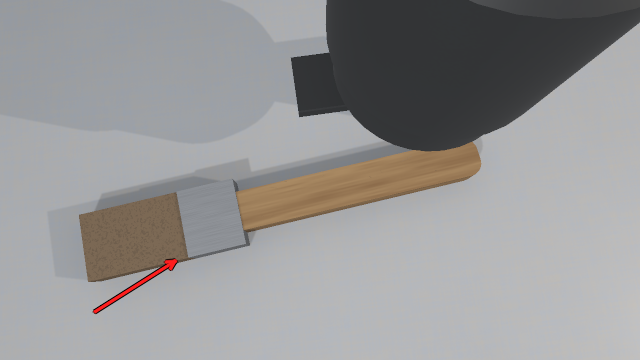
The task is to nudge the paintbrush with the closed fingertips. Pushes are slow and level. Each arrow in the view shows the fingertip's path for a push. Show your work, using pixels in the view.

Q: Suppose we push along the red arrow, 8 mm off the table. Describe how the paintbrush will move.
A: Center of mass: (262, 207)
Path: (95, 311) to (175, 261)
The line of the push goes through the center of mass.
That leaves almost no lever to turn it.
Answer: It slides along with almost no turn.
